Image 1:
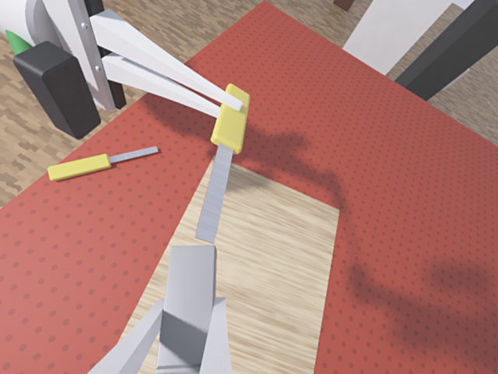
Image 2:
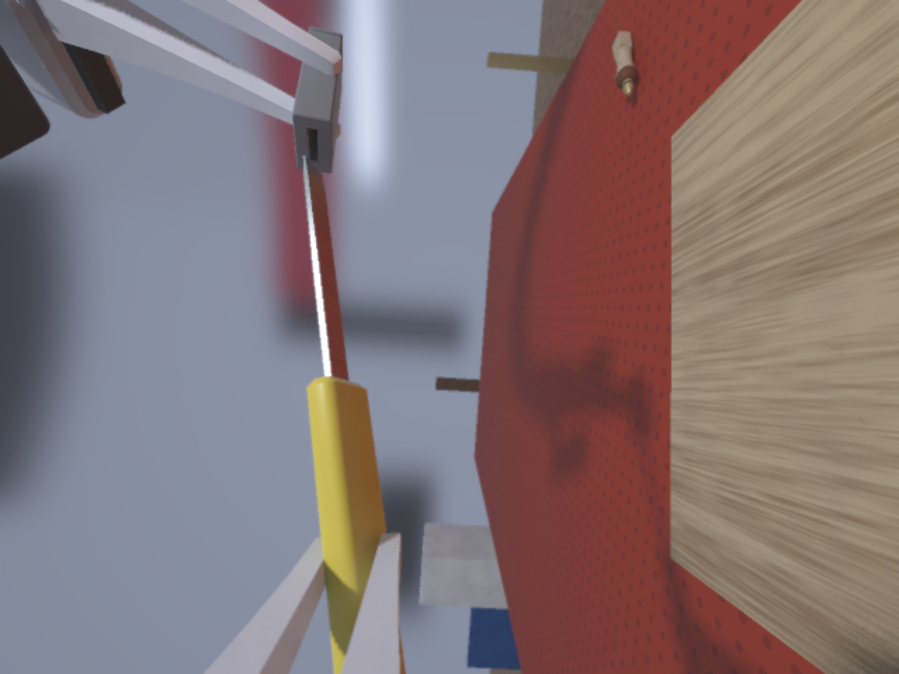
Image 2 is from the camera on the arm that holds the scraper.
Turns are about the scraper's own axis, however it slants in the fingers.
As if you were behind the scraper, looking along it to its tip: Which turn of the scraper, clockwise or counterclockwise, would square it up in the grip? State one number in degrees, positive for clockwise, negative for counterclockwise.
+15
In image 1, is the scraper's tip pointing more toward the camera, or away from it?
toward
